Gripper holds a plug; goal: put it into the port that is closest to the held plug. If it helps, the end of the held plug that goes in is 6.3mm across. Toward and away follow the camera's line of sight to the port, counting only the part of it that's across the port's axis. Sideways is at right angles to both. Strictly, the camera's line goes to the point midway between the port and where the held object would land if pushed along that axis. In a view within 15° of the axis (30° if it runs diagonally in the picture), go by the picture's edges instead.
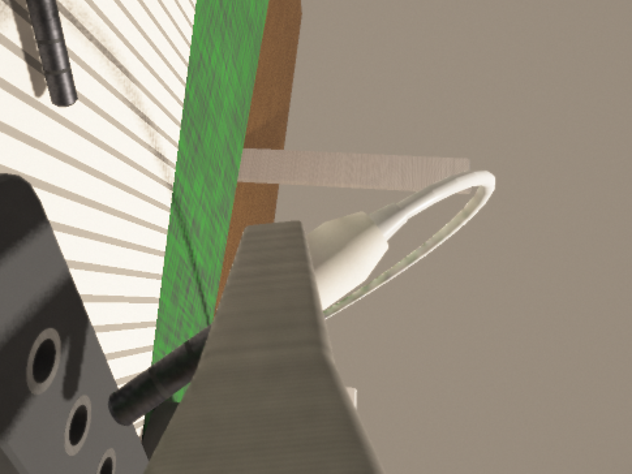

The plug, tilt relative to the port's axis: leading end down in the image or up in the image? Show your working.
Leading end at [115, 413]
50 mm back along its center line: [344, 251]
If it were straight, that would be at [402, 445]
The difference has a component of 186.4 px up in the image
At about 5.83 px/mm, that's 186.4 / 5.83 = 32.0 mm
Its rear end leans asin(32.0 / 50) = 40° that way, so its leading end points down in the image
Answer: Down
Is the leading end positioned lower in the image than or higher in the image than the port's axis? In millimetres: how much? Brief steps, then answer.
Leading end at [115, 413], port at [78, 425]
Gap along the axis ≈ 8.6 mm
Pushed straight in, it lands at [69, 408]
Its miss has a component of 15.8 px up in the image
Scale that way ≈ 6.11 px/mm
Offset = 15.8 / 6.11 = 2.6 mm
Answer: 2.6 mm higher
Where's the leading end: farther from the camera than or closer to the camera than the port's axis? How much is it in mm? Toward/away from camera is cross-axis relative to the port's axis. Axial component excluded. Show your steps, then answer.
Leading end at [115, 413], port at [78, 425]
Gap along the axis ≈ 8.6 mm
Pushed straight in, it lands at [69, 408]
Its miss has a component of 12.6 px closer to the camera
Scale that way ≈ 2.34 px/mm
Offset = 12.6 / 2.34 = 5.4 mm
Answer: 5.4 mm closer
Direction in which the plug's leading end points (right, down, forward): [-0.82, 0.55, -0.13]
